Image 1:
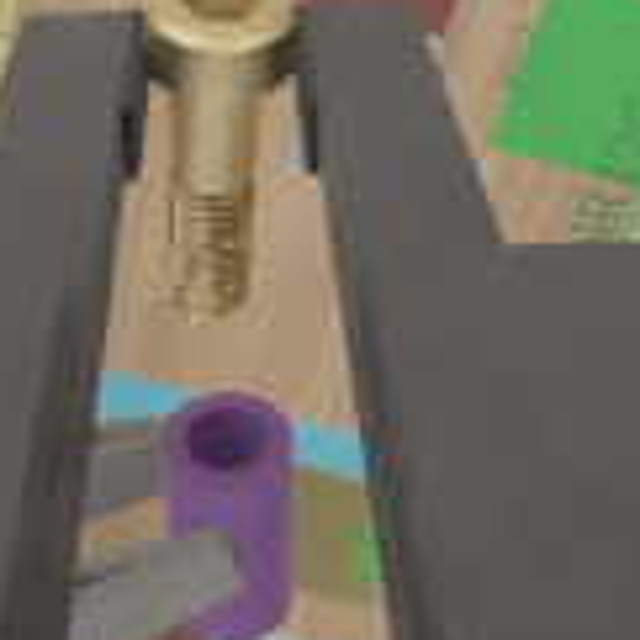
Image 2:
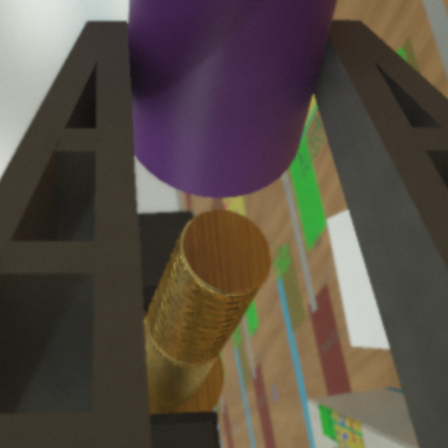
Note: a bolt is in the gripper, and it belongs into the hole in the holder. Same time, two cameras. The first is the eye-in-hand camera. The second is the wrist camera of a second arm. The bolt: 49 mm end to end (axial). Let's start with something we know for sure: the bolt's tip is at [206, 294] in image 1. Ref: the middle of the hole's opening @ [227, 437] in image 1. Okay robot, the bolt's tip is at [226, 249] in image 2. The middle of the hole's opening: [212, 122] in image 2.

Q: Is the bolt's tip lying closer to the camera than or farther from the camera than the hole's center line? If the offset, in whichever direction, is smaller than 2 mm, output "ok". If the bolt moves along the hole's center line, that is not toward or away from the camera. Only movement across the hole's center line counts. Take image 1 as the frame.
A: Farther

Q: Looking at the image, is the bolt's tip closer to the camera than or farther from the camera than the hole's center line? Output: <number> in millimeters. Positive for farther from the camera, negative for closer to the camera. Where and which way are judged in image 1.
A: 3.6

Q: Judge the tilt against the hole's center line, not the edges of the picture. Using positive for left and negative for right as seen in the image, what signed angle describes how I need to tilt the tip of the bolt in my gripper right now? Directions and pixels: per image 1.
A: -3°

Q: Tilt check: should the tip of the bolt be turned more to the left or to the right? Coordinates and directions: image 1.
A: right

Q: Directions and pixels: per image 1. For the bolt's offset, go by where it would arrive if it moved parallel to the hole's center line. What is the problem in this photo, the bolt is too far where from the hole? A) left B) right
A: A

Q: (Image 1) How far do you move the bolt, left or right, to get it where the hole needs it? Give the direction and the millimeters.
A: 2.4 mm right

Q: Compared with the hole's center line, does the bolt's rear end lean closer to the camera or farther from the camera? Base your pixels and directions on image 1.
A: Closer

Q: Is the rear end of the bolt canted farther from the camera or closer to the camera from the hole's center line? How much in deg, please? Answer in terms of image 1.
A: 8 degrees closer
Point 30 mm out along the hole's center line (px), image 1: [223, 268]
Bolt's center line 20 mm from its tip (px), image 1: [212, 185]
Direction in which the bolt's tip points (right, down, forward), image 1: [-0.04, 0.85, 0.52]
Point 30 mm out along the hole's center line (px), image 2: [191, 260]
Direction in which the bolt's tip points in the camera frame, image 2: [0.15, -0.65, -0.74]
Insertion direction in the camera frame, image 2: [0.02, -0.70, -0.72]
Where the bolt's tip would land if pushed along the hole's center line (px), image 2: [247, 139]
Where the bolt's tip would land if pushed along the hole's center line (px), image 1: [210, 421]

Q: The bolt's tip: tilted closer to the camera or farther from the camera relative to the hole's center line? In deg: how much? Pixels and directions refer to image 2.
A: 1 degree closer
